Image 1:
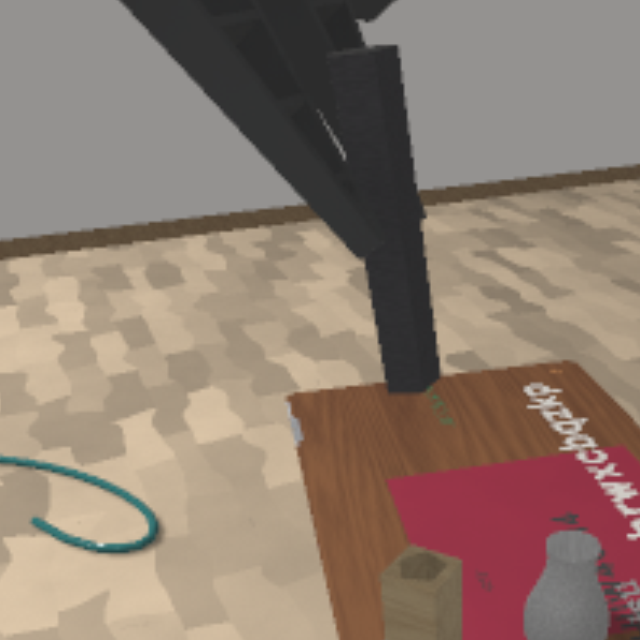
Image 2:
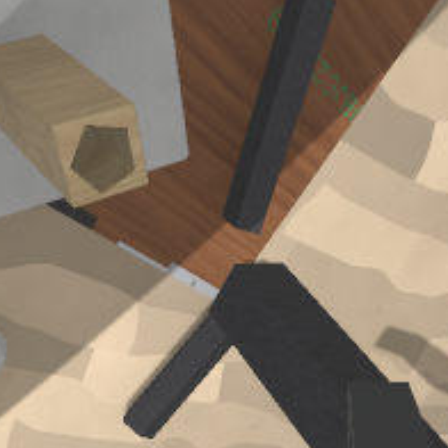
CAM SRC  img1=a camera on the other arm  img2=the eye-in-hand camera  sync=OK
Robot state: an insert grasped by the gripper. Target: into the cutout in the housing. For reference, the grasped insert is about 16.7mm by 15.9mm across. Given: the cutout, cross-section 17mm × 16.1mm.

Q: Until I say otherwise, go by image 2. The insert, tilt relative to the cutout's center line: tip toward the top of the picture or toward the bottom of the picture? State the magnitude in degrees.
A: Up, 4°
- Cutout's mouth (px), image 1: [421, 566]
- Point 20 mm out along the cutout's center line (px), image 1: [419, 517]
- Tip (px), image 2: [249, 295]
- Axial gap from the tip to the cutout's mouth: 67.1 mm
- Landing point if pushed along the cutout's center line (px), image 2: [105, 163]
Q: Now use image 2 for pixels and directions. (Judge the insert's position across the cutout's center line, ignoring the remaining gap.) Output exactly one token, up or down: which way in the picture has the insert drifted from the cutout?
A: down
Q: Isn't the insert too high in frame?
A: No
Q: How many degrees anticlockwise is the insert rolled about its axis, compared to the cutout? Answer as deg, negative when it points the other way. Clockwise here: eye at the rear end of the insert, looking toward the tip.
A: 0
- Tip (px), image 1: [411, 382]
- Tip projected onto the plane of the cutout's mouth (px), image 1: [419, 568]
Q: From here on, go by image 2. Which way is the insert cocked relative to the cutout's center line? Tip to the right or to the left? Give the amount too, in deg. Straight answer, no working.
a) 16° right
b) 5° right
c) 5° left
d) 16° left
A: b
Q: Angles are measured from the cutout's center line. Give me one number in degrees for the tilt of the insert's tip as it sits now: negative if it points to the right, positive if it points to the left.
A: -5°
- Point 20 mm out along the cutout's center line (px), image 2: [139, 190]
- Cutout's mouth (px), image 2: [104, 157]
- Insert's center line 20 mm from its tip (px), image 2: [301, 359]
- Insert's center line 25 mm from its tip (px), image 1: [397, 296]
